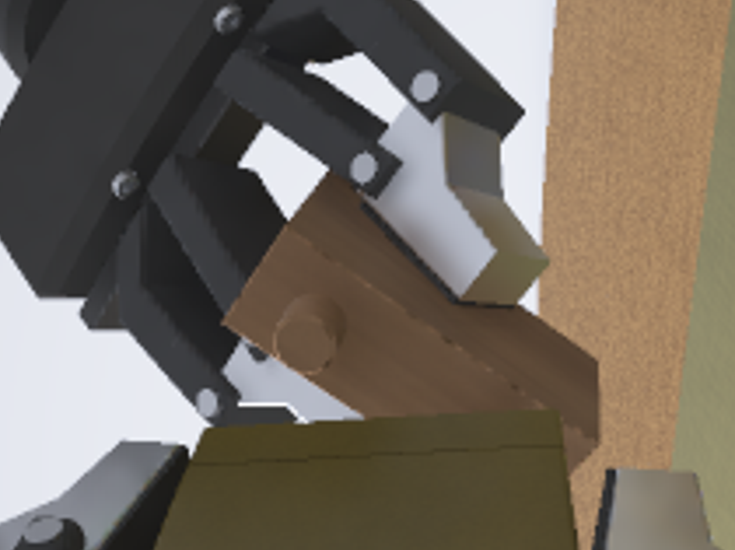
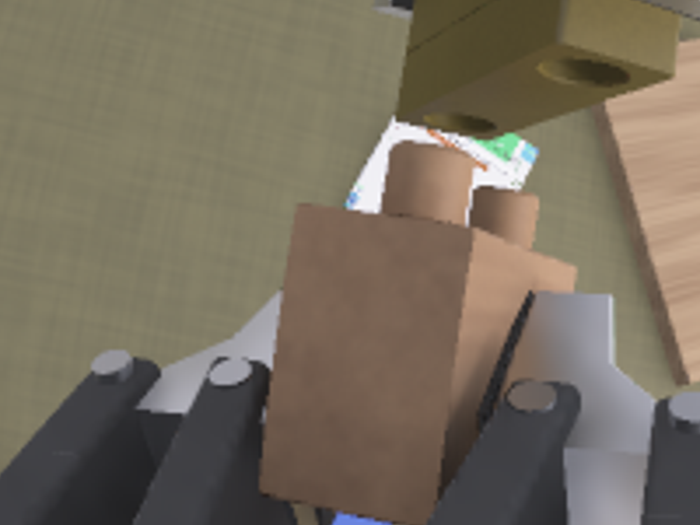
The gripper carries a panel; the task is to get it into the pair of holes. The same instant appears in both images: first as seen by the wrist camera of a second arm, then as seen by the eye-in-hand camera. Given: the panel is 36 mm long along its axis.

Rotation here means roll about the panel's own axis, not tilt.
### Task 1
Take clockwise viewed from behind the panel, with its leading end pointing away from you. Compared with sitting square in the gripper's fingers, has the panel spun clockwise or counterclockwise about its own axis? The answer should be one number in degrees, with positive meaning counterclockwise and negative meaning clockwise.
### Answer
0.2
